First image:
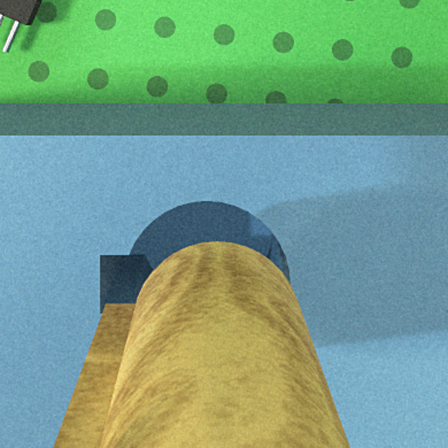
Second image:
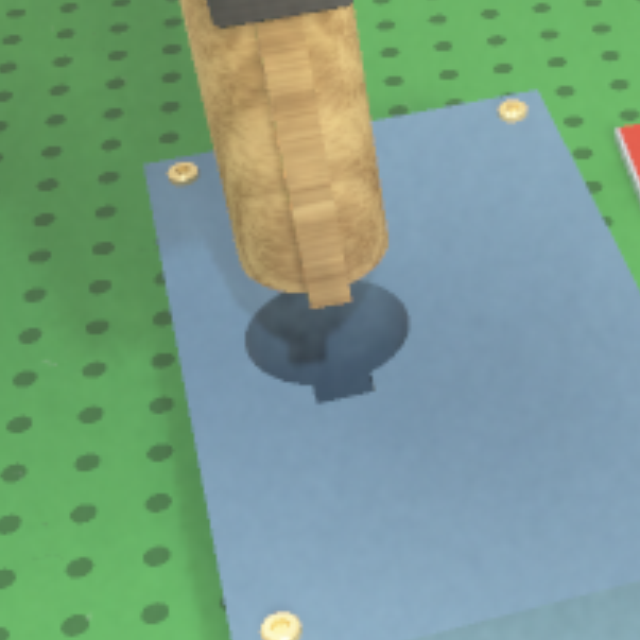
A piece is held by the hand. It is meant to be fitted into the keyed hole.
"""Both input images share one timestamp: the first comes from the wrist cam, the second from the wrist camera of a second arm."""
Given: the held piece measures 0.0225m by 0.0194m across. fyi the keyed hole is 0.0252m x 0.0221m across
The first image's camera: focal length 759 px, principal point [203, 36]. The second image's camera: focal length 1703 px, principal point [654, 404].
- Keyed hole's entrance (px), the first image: [206, 284]
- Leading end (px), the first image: [217, 324]
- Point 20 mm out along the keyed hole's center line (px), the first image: [207, 345]
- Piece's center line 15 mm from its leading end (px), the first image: [219, 383]
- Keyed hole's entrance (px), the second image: [327, 330]
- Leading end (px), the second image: [314, 248]
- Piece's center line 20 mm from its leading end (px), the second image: [290, 118]
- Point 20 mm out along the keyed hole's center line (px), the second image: [304, 210]
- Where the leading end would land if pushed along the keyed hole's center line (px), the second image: [329, 324]
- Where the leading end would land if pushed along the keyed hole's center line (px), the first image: [215, 287]
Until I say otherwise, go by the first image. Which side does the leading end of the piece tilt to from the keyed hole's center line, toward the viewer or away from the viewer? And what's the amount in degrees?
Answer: 0.1 deg toward
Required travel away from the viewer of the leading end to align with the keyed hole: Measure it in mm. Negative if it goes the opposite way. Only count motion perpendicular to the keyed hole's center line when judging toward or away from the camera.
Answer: 0
